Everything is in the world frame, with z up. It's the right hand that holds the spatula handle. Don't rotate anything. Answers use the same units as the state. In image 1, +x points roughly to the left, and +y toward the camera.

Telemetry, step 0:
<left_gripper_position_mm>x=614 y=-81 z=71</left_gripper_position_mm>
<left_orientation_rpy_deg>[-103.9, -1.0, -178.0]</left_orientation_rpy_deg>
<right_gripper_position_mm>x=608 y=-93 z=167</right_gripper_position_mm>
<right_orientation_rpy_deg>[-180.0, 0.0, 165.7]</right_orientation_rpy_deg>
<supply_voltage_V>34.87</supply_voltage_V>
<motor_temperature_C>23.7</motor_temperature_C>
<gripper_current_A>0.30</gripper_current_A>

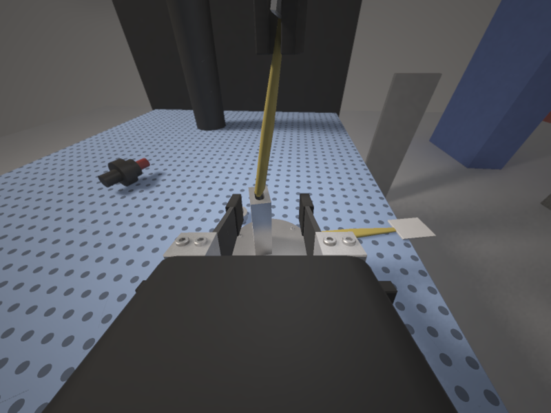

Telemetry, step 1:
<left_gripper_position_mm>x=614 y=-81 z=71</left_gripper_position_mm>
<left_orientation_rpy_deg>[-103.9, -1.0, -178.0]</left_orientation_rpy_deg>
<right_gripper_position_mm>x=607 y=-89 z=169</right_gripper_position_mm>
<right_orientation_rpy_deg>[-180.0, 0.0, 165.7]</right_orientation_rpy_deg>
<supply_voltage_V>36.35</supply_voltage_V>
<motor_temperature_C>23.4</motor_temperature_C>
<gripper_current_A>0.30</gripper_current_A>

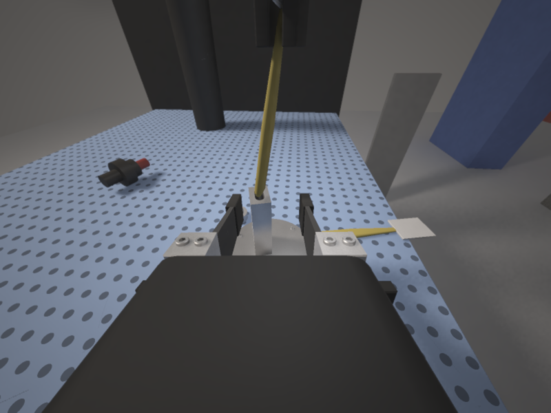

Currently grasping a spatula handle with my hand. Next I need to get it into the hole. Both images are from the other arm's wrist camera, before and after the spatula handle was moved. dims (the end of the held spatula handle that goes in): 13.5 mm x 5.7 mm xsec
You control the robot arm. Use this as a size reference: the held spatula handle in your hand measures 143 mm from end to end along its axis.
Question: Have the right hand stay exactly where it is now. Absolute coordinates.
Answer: x=607 y=-89 z=169
